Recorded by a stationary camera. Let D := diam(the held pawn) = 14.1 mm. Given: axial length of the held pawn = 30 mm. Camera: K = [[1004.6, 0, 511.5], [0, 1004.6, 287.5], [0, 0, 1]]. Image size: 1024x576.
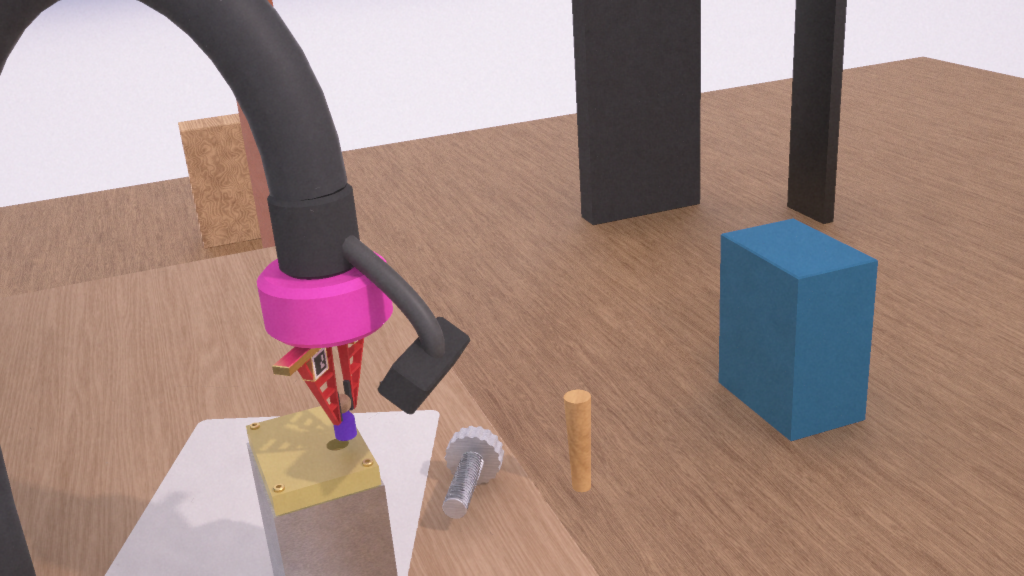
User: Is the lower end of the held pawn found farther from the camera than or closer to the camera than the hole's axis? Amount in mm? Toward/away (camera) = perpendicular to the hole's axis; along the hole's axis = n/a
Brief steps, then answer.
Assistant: Lower end at (346, 435), hole at (337, 444)
Gap along the axis ≈ 7.6 mm
Pushed straight in, it lands at (347, 445)
Its miss has a component of 3.1 px closer to the camera
Scale that way ≈ 0.8 px/mm
Offset = 3.1 / 0.8 = 3.9 mm
So: 3.9 mm closer
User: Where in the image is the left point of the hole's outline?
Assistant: (326, 446)
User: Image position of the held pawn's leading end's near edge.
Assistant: (347, 440)
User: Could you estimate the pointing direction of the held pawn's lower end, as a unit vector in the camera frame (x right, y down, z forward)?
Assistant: [0.07, 0.91, 0.40]
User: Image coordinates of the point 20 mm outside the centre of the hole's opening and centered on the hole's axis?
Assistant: (333, 417)
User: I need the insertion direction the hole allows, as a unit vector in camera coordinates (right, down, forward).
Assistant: [0.07, 0.91, 0.40]
